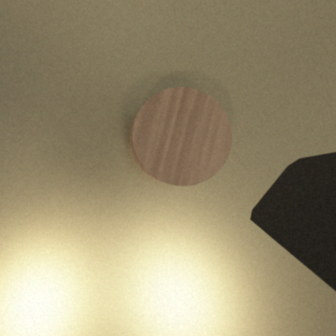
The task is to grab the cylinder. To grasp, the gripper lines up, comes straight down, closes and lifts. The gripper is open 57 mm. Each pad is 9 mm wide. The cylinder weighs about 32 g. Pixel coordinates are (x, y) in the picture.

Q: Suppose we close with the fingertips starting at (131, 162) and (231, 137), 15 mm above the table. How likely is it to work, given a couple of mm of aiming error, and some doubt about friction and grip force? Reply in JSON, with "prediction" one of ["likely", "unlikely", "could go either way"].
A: {"prediction": "likely"}
